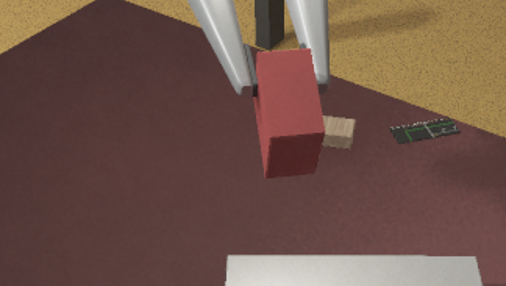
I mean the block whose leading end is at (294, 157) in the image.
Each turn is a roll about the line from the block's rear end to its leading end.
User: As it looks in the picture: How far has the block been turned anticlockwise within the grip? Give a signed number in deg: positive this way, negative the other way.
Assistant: +7
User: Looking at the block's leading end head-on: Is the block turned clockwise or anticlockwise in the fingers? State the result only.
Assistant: Anticlockwise
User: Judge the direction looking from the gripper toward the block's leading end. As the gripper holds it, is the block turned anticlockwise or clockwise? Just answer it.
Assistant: Clockwise
